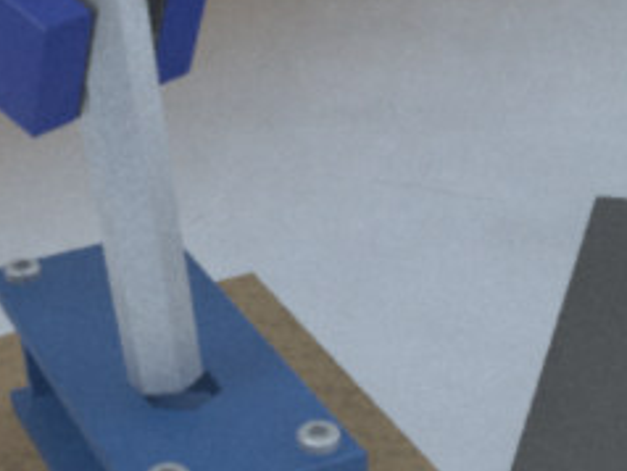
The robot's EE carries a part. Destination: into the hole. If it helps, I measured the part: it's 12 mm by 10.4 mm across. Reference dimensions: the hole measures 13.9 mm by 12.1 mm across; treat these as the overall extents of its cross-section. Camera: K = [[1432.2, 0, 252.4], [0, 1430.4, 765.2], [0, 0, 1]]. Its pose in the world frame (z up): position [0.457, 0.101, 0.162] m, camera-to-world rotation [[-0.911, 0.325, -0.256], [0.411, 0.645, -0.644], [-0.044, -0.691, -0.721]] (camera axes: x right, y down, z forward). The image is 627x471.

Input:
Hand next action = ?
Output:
Tilt the part's upper end 3.7° to the right and 4.8° nearer to the camera, pivoting on its tip. Turn it 4.7° clockwise, as seen from its upper end. Move the part 2 mm to the right and 1 mm further from the camera. Then guide it straight in.
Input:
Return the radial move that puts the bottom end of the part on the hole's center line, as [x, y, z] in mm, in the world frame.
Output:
[-2.2, 0.1, 0.0]
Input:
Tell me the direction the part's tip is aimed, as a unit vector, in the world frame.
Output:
[-0.03, 0.10, -0.99]
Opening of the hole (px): (180, 389)
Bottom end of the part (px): (166, 381)
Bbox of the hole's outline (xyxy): [139, 369, 220, 410]
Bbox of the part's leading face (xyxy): [135, 366, 196, 395]
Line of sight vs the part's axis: 64.0°
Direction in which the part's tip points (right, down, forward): [0.12, 0.74, 0.66]
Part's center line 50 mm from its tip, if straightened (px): (133, 53)
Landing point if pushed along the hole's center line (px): (167, 392)
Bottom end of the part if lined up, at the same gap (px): (179, 377)
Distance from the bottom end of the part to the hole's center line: 2 mm
